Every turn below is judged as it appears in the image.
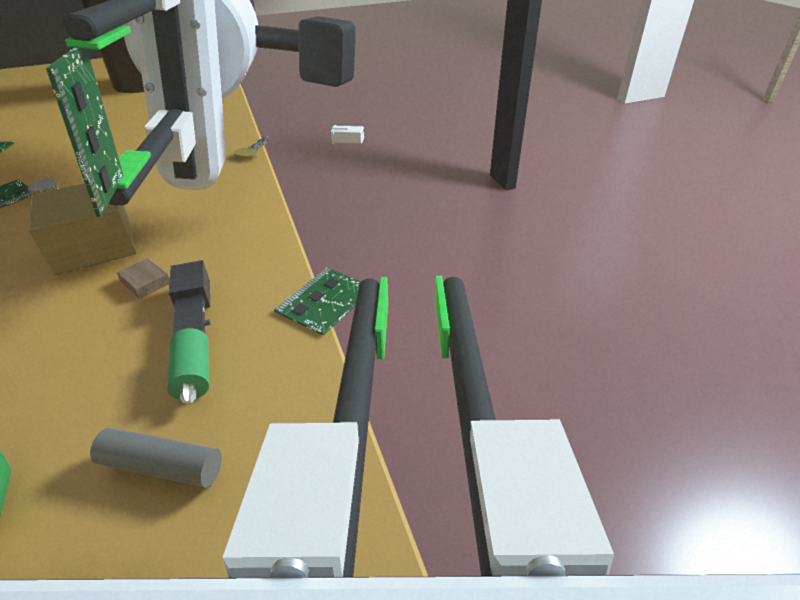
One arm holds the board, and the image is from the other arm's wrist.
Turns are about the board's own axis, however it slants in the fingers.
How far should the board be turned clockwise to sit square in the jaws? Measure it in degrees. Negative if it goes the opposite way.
4

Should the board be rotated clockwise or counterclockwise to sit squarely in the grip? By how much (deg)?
clockwise, 4 deg

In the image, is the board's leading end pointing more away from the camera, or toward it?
toward
